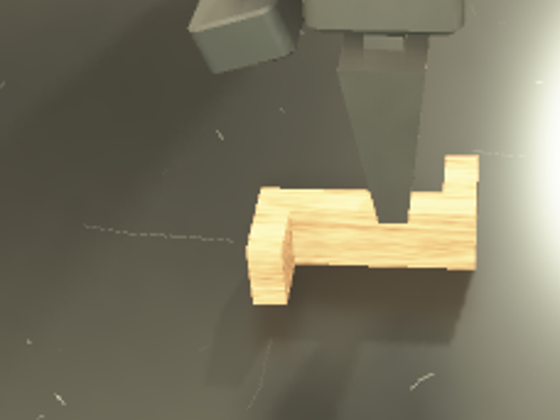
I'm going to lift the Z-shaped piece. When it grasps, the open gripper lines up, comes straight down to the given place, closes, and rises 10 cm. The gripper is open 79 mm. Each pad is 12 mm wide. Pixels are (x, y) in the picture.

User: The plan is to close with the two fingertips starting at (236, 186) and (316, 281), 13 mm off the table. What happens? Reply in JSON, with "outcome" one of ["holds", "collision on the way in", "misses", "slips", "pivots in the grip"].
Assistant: {"outcome": "holds"}
